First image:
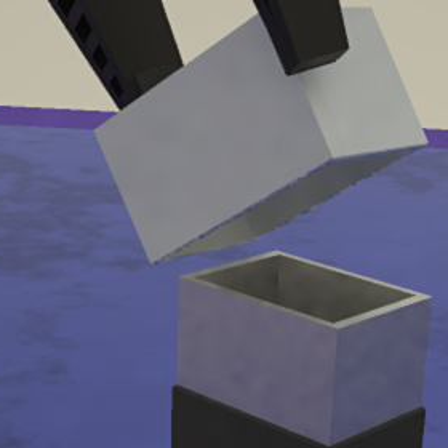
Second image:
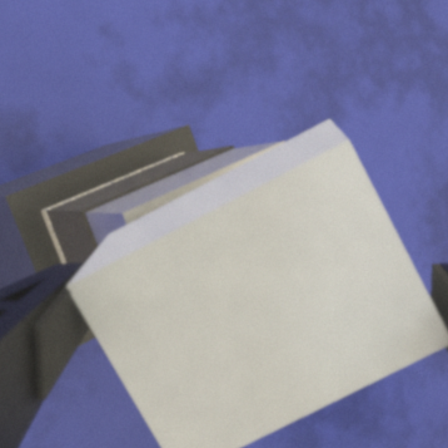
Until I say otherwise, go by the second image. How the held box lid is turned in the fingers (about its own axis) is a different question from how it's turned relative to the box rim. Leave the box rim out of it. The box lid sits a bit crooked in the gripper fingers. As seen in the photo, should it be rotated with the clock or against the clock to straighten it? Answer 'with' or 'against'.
with
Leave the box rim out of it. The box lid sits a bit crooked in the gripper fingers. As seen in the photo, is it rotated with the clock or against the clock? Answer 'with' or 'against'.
against
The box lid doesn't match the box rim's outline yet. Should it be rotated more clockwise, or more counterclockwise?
It should be rotated more clockwise.
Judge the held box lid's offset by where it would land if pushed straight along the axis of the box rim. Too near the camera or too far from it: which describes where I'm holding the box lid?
Too near the camera.
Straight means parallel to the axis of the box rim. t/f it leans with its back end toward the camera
true
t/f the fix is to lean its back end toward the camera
false
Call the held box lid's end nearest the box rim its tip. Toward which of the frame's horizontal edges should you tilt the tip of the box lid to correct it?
Toward the bottom edge
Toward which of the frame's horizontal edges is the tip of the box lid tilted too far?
Toward the top edge
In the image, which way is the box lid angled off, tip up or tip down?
Tip up
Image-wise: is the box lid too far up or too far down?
Too far down
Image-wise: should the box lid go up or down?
Up
